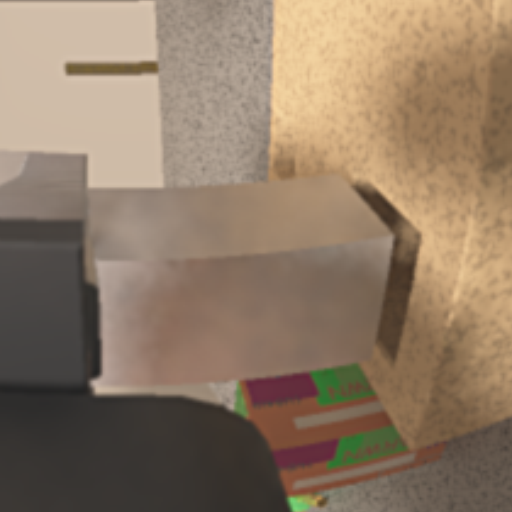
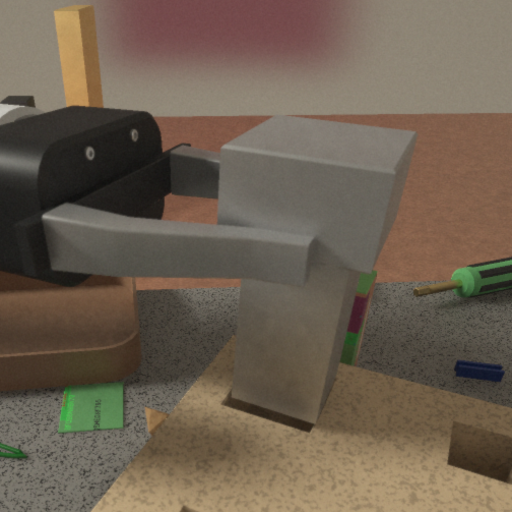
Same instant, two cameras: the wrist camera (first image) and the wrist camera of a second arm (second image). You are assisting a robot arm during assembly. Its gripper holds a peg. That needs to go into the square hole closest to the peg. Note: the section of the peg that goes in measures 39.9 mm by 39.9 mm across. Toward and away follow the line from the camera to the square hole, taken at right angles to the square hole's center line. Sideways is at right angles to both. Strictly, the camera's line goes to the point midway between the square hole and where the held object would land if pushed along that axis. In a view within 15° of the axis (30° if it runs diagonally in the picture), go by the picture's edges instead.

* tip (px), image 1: (356, 263)
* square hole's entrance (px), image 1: (374, 265)
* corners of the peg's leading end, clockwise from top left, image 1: (339, 173), (393, 234), (371, 359), (327, 284)
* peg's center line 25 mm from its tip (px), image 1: (267, 275)
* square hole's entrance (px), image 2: (280, 391)
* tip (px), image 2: (285, 385)
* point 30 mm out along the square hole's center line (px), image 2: (286, 339)
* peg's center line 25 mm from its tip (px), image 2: (292, 342)
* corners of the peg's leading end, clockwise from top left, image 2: (260, 352), (336, 374), (315, 424), (231, 397)
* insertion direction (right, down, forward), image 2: [0.00, 0.81, 0.59]
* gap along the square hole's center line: 5 mm
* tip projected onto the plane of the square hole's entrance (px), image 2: (284, 392)
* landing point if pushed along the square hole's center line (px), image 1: (371, 261)
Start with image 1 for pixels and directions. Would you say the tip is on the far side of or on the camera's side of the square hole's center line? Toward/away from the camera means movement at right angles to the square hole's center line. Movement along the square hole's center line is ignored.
far side
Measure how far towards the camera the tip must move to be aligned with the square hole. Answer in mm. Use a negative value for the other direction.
+2
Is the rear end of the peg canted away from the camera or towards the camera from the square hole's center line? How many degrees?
away, 1°
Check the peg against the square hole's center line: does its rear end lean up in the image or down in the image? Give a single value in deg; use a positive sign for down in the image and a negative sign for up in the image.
-1
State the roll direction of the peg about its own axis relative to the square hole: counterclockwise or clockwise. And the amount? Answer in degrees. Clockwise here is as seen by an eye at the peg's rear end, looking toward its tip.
counterclockwise, 1°
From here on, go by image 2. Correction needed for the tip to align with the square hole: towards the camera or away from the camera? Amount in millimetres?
away, 1 mm
